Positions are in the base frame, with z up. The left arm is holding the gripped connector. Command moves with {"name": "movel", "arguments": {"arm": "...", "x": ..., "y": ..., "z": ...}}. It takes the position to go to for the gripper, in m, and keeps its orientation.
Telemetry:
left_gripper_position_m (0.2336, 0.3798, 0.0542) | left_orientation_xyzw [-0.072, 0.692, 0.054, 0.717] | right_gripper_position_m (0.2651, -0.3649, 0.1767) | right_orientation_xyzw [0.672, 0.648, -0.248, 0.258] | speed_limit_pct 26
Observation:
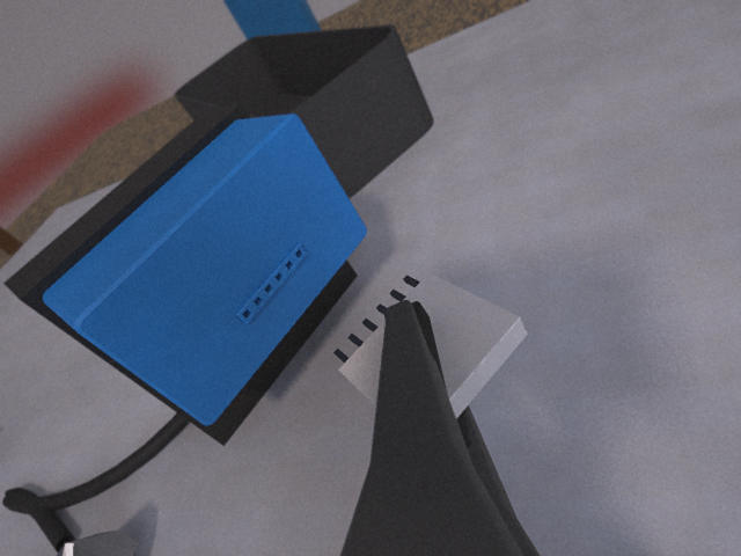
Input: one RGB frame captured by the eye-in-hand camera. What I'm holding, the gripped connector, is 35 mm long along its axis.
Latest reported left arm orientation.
[-0.072, 0.692, 0.054, 0.717]
